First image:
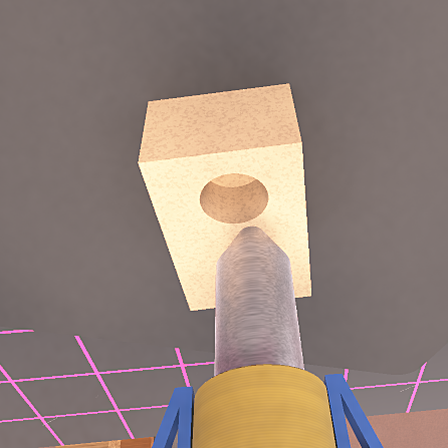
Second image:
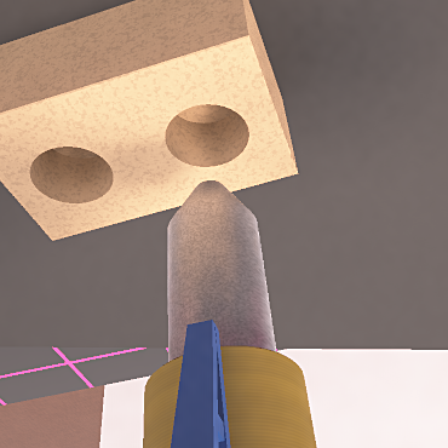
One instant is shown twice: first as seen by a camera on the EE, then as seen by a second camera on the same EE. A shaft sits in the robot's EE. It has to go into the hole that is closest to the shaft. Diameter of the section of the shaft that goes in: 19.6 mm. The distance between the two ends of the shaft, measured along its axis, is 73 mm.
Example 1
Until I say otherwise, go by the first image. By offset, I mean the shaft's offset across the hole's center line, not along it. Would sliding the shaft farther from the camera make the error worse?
Yes
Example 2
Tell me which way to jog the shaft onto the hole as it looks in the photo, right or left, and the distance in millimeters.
Left, 4.3 millimeters
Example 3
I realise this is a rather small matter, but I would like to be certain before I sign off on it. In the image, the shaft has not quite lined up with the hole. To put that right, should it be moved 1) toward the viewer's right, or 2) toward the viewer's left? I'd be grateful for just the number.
2
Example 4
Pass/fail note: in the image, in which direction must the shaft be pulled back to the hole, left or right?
Left
